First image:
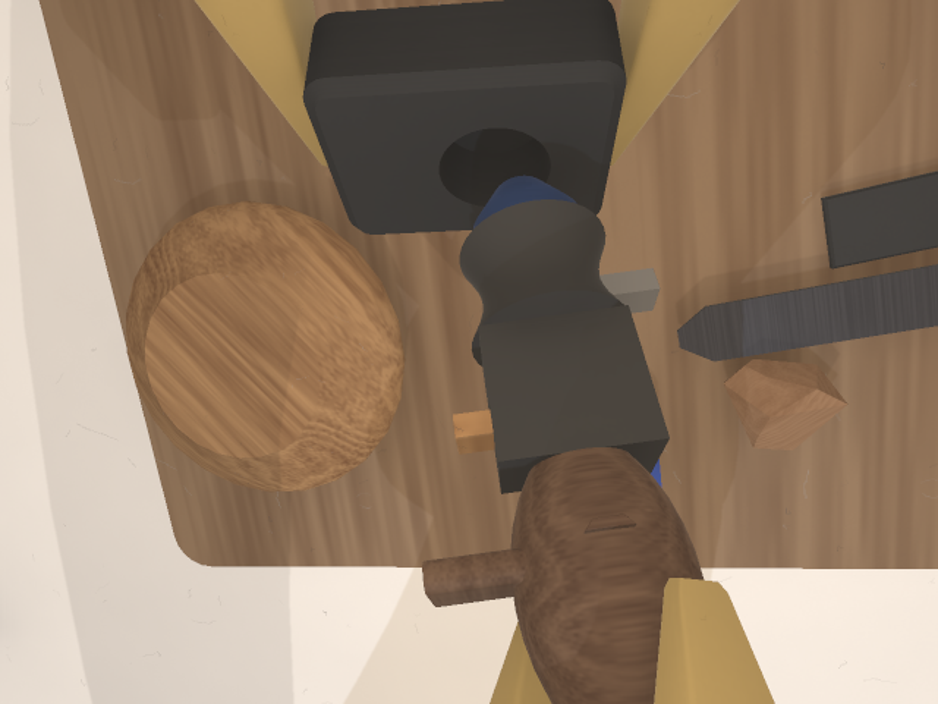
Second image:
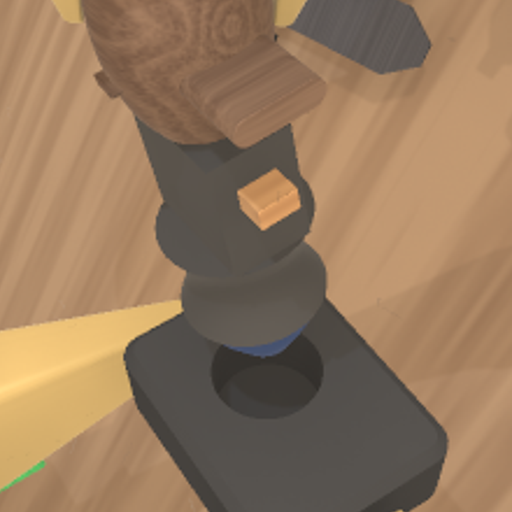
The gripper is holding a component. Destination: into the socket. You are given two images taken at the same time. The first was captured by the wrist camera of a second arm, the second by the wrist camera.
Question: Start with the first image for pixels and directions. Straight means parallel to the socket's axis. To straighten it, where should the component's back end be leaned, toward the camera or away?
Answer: It should be leaned away from the camera.
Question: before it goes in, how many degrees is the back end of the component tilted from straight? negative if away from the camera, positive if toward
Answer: +5°
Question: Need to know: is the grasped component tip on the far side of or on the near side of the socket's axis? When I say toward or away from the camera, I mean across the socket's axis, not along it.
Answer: Far side
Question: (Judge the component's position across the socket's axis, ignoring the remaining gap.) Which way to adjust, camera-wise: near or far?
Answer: Near.
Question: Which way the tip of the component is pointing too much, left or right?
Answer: It points too much to the left.
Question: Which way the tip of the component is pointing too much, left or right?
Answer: It points too much to the left.
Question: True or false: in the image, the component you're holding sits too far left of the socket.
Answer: False
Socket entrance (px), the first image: [494, 170]
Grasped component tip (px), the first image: [519, 195]
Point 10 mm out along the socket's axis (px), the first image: [496, 219]
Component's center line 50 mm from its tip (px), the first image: [583, 485]
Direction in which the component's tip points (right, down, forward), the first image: [-0.12, -0.85, 0.52]
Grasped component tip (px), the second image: [266, 334]
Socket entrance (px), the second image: [266, 370]
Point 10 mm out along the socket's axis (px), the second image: [265, 335]
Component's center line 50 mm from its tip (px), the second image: [201, 94]
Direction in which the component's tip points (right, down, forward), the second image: [0.21, 0.58, 0.79]
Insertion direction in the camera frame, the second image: [0.07, 0.55, 0.83]
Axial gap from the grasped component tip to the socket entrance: 3.4 mm
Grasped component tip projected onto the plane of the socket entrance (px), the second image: [266, 346]
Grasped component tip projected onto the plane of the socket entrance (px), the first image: [518, 180]
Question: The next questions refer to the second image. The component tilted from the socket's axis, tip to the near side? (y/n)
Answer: Yes
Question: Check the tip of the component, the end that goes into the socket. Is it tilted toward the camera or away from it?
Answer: Toward the camera
